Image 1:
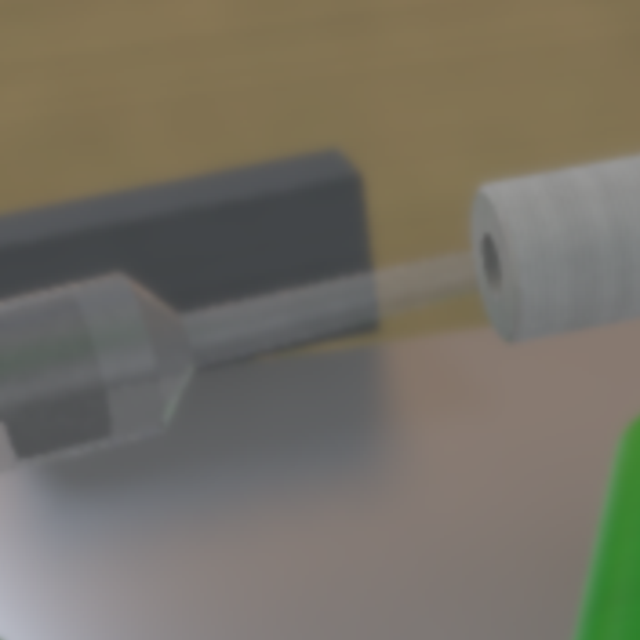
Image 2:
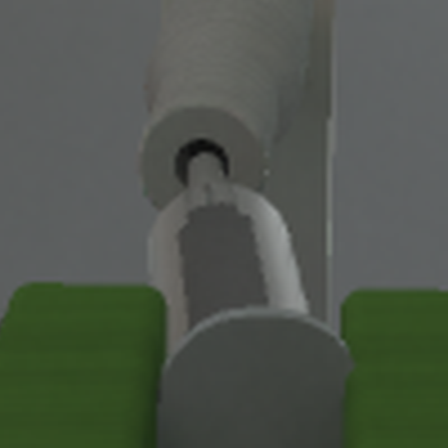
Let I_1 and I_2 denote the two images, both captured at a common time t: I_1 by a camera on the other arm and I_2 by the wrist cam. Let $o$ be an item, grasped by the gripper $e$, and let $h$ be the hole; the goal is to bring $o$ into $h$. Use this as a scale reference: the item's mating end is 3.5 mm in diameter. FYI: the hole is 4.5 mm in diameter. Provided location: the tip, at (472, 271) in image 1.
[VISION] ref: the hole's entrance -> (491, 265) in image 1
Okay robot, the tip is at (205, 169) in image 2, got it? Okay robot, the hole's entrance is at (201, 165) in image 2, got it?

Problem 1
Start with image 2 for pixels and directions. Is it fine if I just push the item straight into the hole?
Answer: Not yet. Tilt the item's rear end 6.3° left, pivoting on its tip. Then slide it straight in.
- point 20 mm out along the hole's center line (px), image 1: (201, 322)
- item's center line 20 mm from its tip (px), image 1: (186, 341)
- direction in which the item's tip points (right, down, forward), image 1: [0.94, -0.27, 0.21]
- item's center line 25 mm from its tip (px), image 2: (220, 259)
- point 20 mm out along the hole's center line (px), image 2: (184, 232)
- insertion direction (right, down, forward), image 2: [0.05, -0.26, 0.96]
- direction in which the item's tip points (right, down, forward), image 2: [-0.06, -0.27, 0.96]
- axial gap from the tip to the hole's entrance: 1.5 mm
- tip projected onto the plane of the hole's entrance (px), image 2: (206, 165)
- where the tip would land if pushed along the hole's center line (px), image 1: (493, 267)

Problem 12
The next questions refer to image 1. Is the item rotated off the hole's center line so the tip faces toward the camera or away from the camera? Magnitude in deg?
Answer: away, 5.6°

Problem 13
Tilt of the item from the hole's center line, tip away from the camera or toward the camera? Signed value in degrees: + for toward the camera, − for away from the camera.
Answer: -5.6

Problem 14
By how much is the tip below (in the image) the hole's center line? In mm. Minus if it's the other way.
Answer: +0.1

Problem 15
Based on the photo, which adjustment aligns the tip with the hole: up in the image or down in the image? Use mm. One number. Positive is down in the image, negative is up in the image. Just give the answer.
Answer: -0.1
